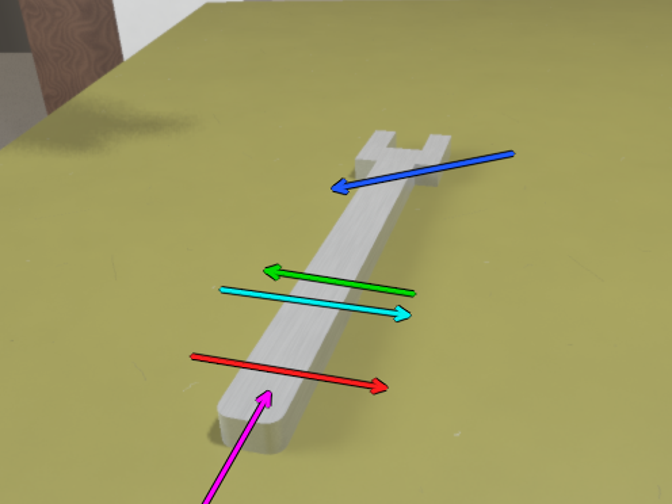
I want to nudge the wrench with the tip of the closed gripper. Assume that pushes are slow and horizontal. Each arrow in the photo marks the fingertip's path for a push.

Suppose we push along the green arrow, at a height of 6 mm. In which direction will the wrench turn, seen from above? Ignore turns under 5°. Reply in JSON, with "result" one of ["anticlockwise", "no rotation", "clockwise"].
{"result": "clockwise"}
